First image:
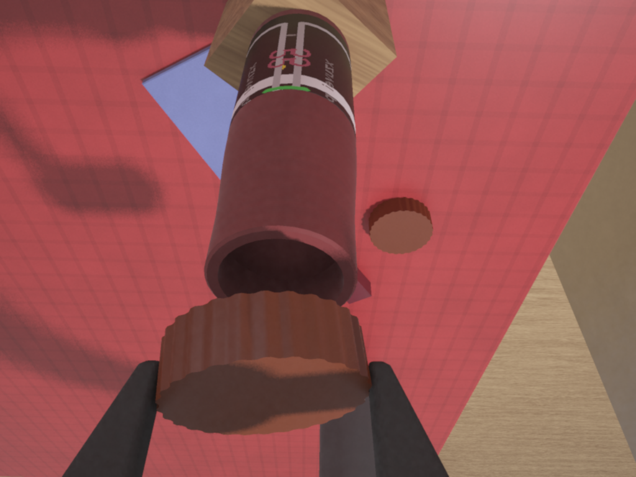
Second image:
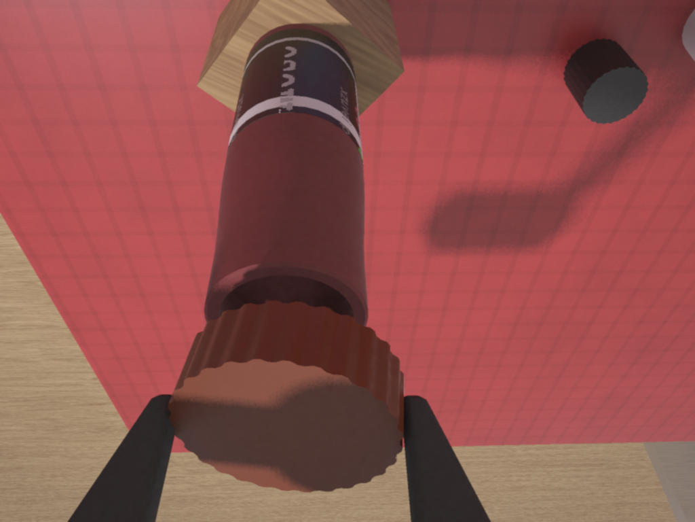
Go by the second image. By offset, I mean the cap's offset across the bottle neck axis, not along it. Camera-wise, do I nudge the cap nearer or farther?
farther
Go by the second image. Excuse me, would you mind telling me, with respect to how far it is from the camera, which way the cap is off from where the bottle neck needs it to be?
Too near the camera
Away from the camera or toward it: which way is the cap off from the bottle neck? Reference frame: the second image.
toward
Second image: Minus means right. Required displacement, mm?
2.4 mm
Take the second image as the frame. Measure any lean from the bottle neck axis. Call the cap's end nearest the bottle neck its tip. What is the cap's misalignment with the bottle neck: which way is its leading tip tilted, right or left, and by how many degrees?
Right, 7 degrees
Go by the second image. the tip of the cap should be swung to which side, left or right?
left
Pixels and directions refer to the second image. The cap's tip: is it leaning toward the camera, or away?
away
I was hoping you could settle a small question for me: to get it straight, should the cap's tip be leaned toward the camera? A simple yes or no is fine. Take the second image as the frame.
Yes
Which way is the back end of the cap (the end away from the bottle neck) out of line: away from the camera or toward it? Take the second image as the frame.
Toward it
